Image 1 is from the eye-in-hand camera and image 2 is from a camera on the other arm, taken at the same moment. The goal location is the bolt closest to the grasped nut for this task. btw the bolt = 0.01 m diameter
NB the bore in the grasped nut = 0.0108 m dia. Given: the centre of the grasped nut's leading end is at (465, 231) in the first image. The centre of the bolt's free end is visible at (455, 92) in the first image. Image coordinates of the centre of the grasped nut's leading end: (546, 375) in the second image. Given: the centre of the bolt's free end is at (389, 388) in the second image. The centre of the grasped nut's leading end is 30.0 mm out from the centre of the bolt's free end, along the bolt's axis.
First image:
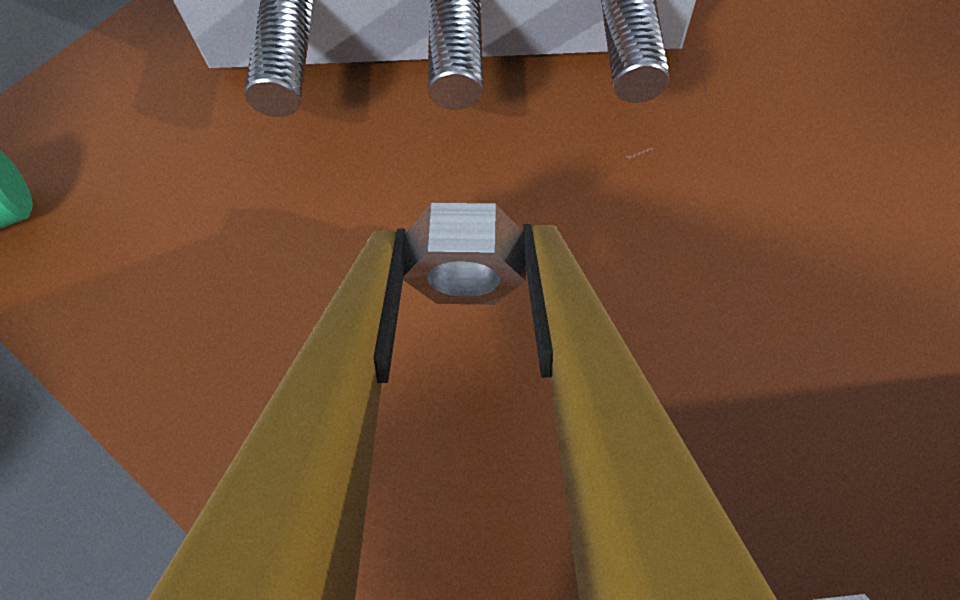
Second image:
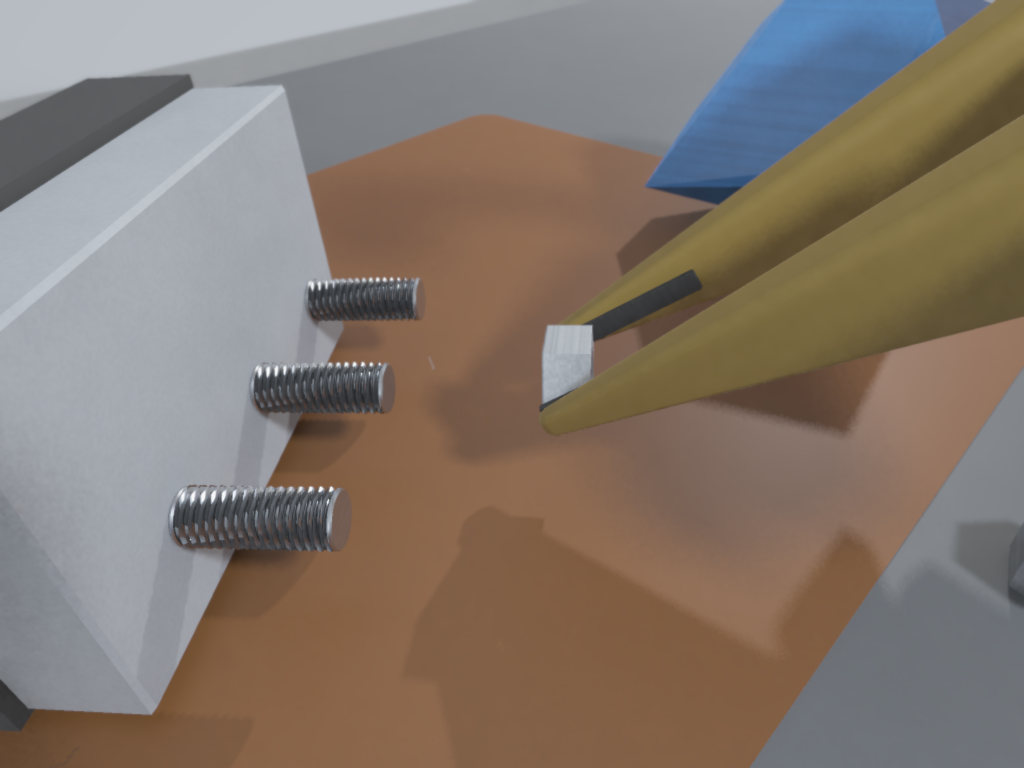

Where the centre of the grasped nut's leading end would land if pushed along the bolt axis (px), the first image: (464, 84)
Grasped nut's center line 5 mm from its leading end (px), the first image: (464, 259)

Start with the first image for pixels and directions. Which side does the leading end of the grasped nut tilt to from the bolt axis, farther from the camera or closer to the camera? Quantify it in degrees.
1° farther

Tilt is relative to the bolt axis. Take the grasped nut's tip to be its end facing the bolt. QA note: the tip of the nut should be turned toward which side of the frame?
Left
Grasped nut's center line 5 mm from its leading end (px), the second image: (573, 375)
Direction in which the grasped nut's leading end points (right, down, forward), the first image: [0.03, -0.88, 0.47]
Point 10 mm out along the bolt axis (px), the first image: (455, 137)

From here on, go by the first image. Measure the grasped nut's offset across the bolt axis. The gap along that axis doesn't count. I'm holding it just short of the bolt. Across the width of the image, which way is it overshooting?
To the right.

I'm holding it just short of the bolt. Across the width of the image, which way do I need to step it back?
To the left.
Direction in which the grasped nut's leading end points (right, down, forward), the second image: [-0.99, -0.01, 0.14]
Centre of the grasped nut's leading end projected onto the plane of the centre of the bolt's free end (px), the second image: (389, 374)
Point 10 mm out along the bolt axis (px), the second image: (440, 388)

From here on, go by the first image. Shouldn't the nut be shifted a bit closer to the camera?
No

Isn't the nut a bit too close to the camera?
Yes
